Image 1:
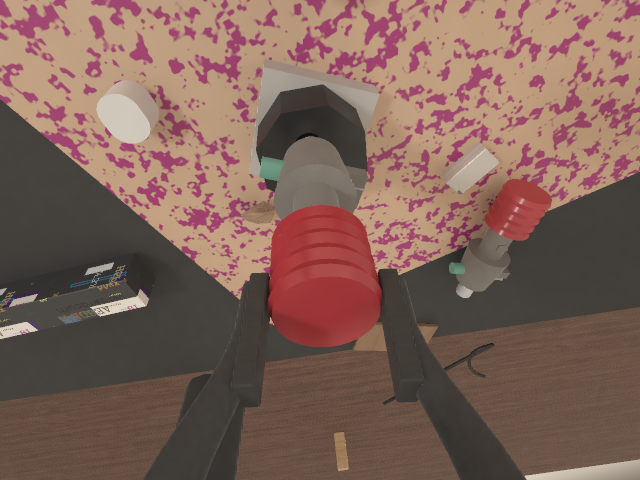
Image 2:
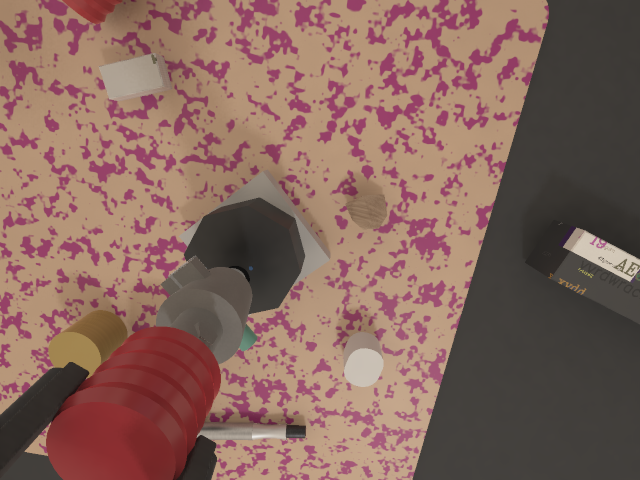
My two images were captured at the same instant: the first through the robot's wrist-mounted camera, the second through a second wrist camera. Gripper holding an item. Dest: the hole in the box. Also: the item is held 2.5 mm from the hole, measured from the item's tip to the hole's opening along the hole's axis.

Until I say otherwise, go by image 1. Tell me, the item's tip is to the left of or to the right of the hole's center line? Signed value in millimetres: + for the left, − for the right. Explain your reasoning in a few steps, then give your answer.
Tip at (310,148), hole at (308,146)
Gap along the axis ≈ 2.5 mm
Pushed straight in, it lands at (310,145)
Its miss has a component of 1.6 px to the right
Scale that way ≈ 2.02 px/mm
Offset = 1.6 / 2.02 = 0.8 mm
Answer: -0.8
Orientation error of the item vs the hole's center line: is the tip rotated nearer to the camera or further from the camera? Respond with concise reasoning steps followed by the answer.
If it were straight, the item would be seen about 28° from end-on
It's seen about 26° from end-on
Its rear end leans 28 - 26 = 2° nearer to the camera, so its tip points further from the camera
Answer: Further
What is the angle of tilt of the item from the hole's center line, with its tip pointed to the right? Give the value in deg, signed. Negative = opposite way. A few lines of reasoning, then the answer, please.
Tip at (310,148)
50 mm back along its center line: (316,205)
If it were straight, that would be at (318,208)
The difference has a component of 2.4 px to the left
At about 2.57 px/mm, that's 2.4 / 2.57 = 0.9 mm
Its rear end leans asin(0.9 / 50) = 1° that way, so its tip points to the right
Answer: +1
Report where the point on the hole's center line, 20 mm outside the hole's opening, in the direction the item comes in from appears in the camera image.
(311,166)
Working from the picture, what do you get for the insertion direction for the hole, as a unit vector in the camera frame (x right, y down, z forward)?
[-0.09, -0.66, 0.74]
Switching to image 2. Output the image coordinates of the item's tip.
(233,279)
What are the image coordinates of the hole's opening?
(236,278)
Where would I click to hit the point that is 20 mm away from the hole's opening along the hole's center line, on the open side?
(224,294)
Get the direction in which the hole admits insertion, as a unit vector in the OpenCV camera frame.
[0.04, -0.25, 0.97]
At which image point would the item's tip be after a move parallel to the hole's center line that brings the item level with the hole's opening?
(234,277)
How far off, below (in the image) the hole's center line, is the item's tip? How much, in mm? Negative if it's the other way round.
-0.4
